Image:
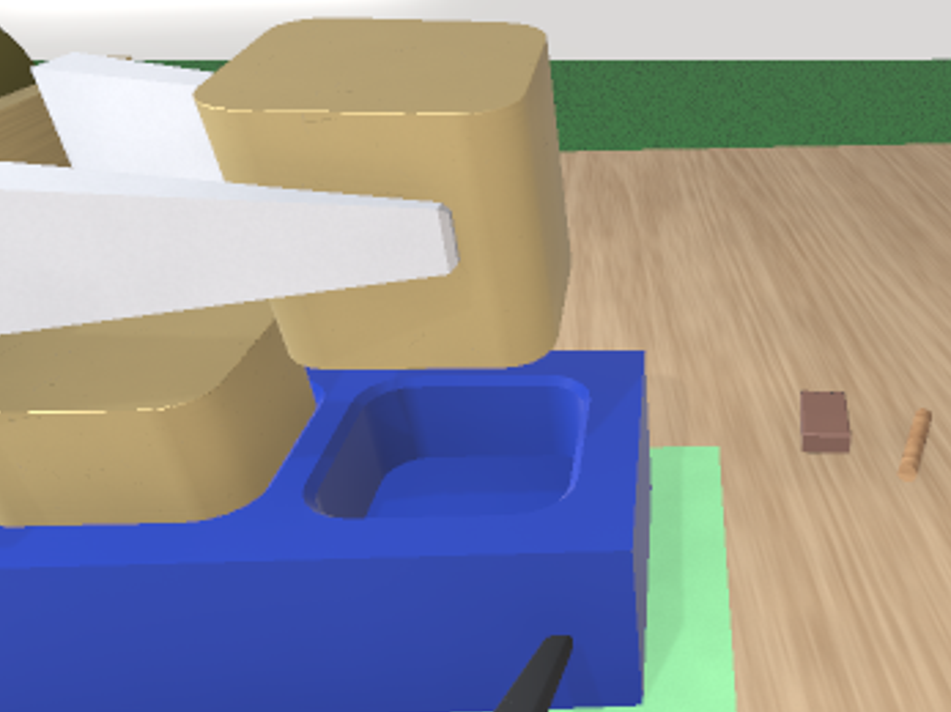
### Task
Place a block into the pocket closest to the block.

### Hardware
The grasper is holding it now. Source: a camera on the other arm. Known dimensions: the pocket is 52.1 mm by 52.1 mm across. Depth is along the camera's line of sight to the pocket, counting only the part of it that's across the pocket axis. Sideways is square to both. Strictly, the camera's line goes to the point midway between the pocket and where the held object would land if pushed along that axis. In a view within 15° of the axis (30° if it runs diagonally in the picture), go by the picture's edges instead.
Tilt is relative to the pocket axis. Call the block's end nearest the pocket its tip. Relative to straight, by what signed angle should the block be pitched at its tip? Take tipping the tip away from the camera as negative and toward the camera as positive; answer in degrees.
+5°

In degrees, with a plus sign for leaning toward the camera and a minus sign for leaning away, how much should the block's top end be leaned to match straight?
-5°

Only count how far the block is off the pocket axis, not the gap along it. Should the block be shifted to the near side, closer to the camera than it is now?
Yes

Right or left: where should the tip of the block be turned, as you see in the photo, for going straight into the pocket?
left

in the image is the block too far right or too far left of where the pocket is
too far right

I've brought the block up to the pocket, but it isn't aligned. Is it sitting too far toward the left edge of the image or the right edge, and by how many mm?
The right edge, 2 mm
